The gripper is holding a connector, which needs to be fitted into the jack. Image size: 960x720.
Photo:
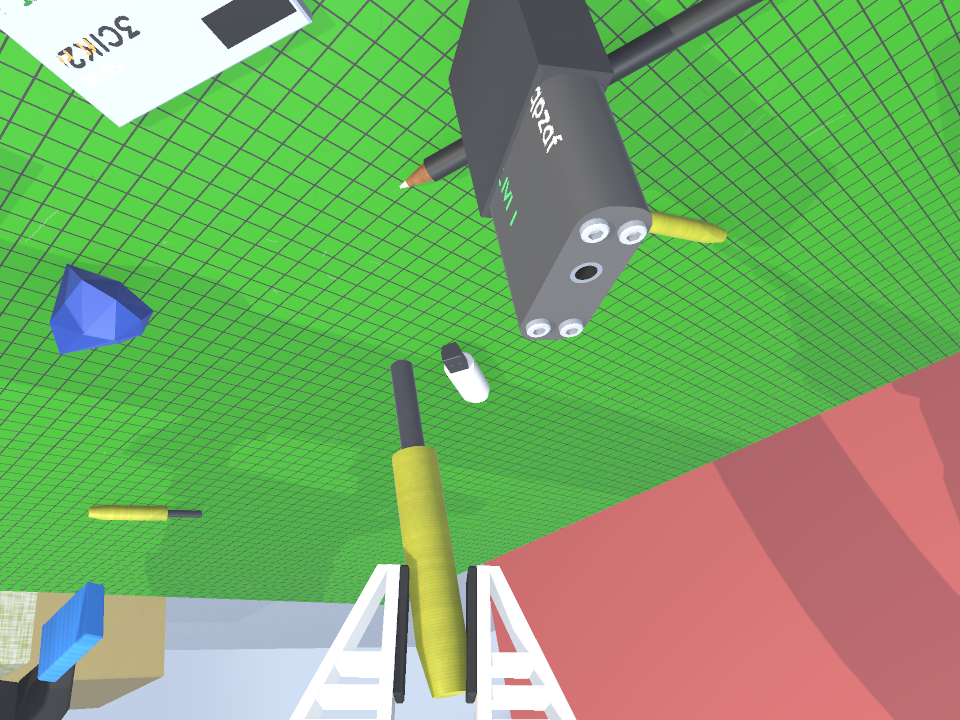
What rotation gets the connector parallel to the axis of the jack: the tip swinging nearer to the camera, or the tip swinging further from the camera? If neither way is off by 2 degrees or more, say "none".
none
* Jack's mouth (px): (586, 272)
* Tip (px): (400, 363)
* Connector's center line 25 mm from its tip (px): (420, 495)
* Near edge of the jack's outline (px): (586, 265)
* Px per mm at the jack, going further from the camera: 3.1
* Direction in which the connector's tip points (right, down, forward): [-0.18, -0.85, 0.49]
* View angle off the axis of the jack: 56 degrees
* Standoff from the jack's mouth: 10.5 mm
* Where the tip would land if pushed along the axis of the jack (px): (393, 315)
